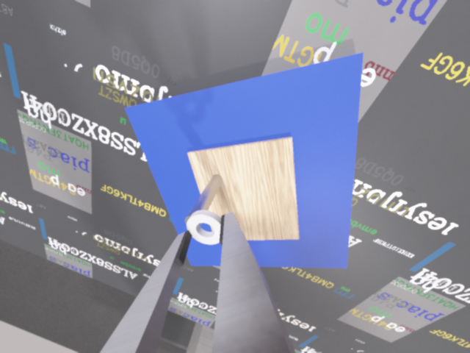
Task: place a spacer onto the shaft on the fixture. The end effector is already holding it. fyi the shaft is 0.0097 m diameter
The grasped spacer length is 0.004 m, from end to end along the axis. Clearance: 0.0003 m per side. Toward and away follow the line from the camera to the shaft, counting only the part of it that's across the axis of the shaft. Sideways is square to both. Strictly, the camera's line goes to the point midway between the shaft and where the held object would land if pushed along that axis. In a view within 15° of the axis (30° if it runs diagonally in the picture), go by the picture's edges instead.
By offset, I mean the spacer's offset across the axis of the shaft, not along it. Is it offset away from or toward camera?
Toward
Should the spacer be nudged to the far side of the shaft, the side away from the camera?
Yes
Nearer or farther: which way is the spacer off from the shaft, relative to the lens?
Nearer
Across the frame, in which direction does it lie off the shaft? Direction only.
right
